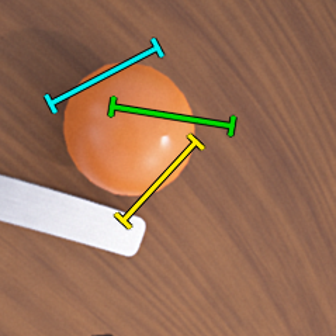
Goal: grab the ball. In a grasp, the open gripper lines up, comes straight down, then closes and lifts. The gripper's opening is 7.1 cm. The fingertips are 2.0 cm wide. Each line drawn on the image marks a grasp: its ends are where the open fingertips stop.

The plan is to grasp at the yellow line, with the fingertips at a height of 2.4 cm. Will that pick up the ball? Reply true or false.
false
